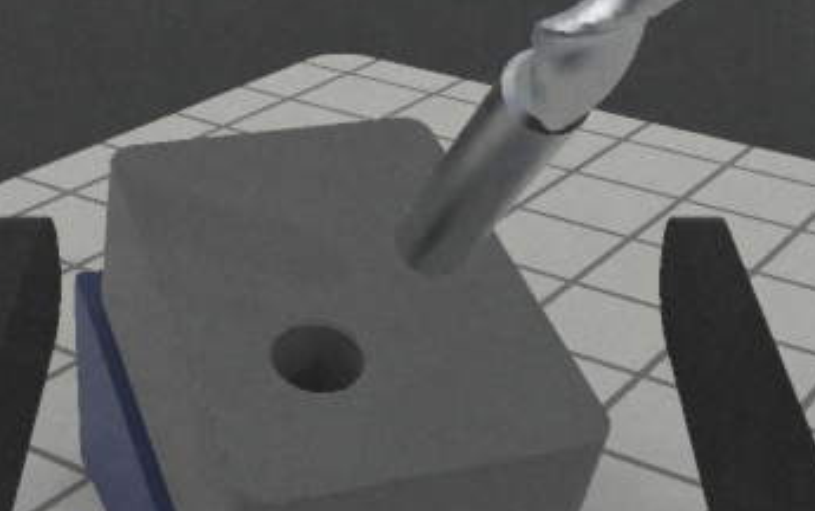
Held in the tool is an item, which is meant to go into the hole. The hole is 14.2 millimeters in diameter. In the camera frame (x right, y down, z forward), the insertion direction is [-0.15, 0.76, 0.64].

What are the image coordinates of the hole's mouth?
[318, 354]

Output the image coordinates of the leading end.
[430, 242]

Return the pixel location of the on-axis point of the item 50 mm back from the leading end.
[540, 100]

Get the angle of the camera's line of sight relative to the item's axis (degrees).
25°

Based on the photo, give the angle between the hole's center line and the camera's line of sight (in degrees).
45°

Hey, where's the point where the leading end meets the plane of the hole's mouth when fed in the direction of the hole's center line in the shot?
[409, 327]

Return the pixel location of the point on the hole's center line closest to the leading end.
[334, 268]

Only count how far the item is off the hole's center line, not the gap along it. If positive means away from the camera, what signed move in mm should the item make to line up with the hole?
-10 mm

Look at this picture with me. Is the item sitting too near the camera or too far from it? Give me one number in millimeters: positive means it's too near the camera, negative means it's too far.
-10 mm

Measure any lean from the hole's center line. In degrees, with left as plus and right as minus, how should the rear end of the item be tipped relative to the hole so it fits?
+9°

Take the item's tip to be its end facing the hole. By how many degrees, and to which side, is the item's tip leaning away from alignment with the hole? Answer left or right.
9 degrees, left

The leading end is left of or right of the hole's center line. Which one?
right

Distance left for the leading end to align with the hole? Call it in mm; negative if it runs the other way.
13

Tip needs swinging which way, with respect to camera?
Toward the camera.

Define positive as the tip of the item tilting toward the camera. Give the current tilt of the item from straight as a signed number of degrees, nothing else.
-27
